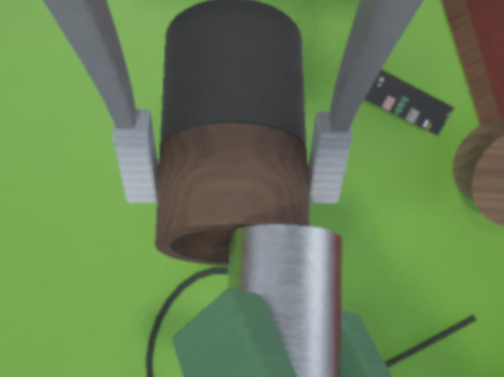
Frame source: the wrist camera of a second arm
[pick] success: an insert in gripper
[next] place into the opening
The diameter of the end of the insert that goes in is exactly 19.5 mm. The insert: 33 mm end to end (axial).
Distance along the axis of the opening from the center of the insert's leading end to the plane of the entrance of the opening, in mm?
2.3 mm

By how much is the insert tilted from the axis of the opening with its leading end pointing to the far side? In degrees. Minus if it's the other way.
-4

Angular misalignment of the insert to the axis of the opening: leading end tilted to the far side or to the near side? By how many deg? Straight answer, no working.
4 deg to the near side

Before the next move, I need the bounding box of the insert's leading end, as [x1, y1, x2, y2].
[231, 224, 343, 249]

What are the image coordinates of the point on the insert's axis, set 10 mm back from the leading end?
(284, 295)

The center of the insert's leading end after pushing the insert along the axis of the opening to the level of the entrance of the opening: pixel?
(286, 225)

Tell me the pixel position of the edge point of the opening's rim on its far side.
(236, 262)

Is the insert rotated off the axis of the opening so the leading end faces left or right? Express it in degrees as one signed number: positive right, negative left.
4

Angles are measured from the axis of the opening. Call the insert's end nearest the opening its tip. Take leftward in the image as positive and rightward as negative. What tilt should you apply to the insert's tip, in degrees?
4°

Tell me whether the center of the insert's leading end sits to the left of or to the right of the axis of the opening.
Right

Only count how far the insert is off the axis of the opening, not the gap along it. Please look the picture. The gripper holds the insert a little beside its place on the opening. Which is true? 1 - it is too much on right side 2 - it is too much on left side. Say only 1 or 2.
1

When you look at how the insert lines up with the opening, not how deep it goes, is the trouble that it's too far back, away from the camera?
No

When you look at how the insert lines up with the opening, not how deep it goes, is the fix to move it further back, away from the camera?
Yes

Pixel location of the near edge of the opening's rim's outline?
(230, 228)

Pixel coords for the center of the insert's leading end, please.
(286, 237)

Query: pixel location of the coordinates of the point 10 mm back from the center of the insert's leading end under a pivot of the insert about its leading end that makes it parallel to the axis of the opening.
(288, 294)

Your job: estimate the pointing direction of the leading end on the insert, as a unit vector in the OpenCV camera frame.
[0.05, -0.96, 0.26]

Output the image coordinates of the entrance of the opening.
(233, 247)

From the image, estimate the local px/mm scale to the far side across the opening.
1.4
